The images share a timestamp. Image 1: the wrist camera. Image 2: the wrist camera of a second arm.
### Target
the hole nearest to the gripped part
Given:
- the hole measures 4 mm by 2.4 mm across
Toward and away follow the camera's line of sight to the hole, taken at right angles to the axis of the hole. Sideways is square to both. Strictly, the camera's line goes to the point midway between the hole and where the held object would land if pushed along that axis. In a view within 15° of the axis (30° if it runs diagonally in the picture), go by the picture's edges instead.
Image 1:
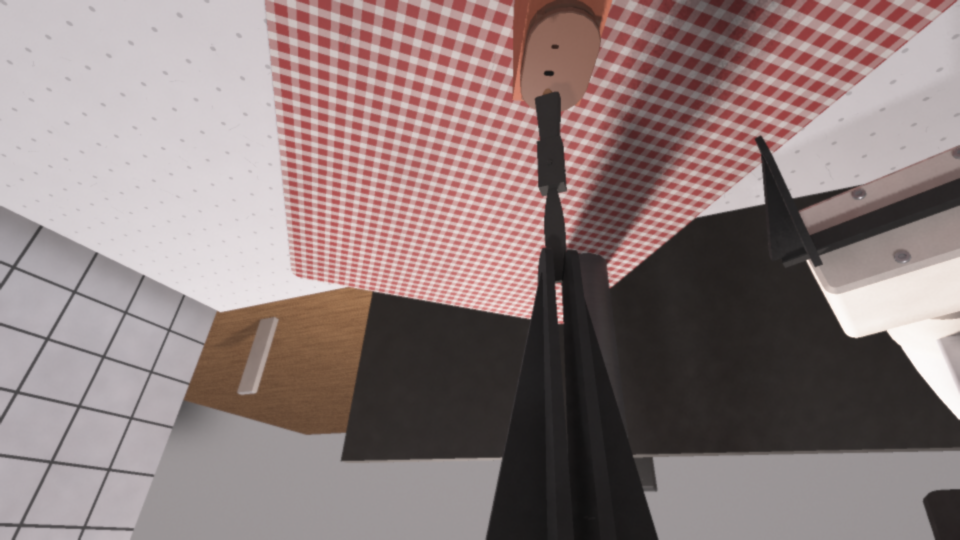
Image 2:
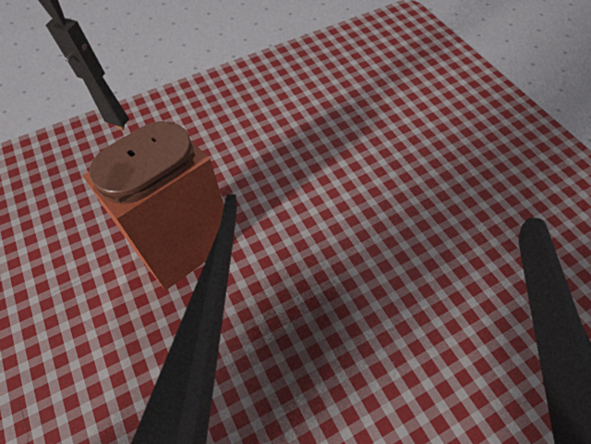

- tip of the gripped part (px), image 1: (547, 89)
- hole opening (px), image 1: (548, 73)
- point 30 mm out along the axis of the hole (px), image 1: (552, 128)
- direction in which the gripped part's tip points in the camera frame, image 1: [0.04, -0.88, 0.48]
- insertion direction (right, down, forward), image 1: [0.04, -0.86, 0.51]
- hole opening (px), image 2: (131, 153)
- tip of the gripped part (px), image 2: (122, 129)
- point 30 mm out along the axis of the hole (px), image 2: (100, 95)
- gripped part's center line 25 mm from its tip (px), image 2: (92, 77)
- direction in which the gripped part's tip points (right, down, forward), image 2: [0.05, 0.50, 0.87]
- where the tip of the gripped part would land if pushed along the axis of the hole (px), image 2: (132, 149)
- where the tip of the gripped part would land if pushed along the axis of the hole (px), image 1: (546, 69)
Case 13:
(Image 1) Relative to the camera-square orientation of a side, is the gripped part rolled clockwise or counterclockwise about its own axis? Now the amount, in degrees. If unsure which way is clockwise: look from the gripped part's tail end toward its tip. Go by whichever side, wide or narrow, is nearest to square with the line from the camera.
Can't tell exactly from this view: probably between 3 deg clockwise and 26 deg counterclockwise. I'd look again from closer, or from another side.
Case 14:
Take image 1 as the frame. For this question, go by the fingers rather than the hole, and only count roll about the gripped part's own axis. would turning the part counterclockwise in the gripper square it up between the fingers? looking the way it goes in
no
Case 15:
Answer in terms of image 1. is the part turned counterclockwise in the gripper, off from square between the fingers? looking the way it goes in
yes
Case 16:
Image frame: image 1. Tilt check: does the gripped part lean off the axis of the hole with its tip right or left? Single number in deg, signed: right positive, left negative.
0
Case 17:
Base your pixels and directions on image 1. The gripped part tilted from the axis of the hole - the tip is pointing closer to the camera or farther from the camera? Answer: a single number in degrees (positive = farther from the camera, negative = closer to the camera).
-2
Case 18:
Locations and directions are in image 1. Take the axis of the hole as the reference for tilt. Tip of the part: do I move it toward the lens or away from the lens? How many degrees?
Away from the lens, 2°
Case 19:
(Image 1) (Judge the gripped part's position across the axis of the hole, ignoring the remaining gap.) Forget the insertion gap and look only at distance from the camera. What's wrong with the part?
Too close to the camera.
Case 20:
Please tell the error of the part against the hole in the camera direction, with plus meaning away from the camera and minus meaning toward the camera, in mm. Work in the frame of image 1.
-1.7 mm
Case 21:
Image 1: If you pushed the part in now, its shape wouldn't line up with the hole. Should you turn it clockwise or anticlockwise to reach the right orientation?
Turn it clockwise.
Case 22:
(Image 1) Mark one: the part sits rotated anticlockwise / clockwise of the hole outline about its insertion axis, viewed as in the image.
anticlockwise
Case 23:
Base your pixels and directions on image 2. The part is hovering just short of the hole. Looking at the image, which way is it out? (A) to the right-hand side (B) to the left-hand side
A
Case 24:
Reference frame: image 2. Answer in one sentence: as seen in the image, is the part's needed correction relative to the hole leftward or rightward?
Its needed correction is leftward.
